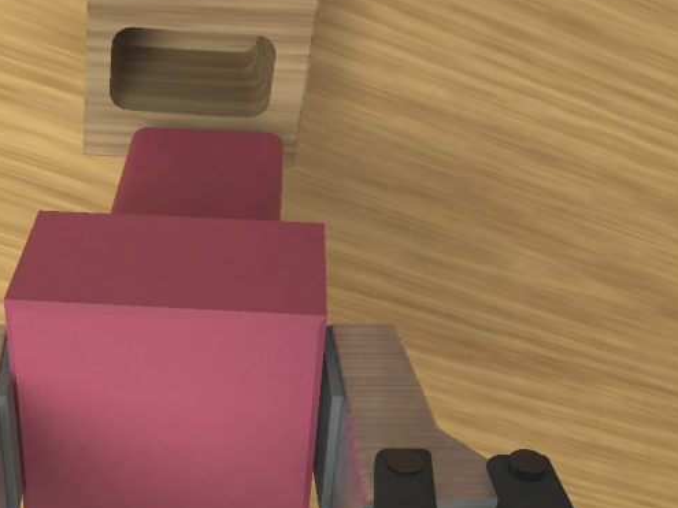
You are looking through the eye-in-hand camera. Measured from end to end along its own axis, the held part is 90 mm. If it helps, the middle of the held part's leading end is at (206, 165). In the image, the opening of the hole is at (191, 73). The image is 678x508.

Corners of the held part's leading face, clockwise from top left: (131, 126), (284, 132), (280, 203), (132, 197)
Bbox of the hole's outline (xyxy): [108, 25, 278, 118]
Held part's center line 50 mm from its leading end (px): (186, 293)
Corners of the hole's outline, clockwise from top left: (112, 25), (278, 36), (267, 118), (108, 109)
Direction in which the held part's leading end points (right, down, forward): [0.09, -0.57, 0.81]
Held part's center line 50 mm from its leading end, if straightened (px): (217, 308)
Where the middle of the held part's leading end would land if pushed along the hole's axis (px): (205, 146)
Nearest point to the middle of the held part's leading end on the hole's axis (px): (193, 91)
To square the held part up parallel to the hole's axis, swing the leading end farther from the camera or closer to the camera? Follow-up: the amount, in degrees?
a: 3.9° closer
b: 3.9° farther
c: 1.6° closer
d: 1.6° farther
a
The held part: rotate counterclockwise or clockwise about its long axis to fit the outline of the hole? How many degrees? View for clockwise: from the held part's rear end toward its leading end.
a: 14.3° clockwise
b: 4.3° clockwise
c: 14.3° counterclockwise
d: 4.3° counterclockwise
b
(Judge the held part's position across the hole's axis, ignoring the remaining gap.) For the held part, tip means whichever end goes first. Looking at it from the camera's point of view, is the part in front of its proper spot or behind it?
behind
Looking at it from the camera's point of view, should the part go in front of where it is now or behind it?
front
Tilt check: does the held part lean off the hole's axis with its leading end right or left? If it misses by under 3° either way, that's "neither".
Right
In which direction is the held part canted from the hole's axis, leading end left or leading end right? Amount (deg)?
Right, 5.8°
